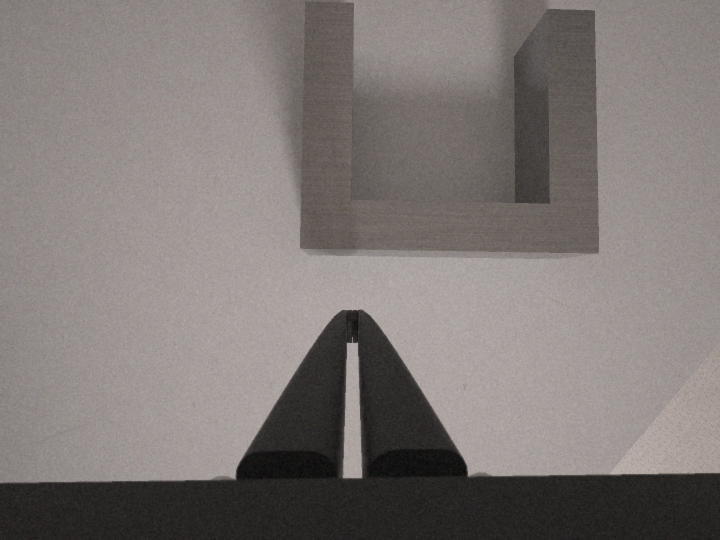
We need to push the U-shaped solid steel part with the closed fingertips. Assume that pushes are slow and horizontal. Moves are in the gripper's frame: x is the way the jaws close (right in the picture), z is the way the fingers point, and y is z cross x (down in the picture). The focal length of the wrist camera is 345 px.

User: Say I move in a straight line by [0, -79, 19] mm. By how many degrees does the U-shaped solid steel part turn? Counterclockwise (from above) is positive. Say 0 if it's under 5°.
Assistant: -25

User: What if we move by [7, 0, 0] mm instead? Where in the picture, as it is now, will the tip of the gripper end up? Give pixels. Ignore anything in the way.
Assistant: [367, 320]

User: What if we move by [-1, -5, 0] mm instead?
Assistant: [349, 310]

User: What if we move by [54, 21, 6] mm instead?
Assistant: [459, 356]

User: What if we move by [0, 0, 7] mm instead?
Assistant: [352, 315]
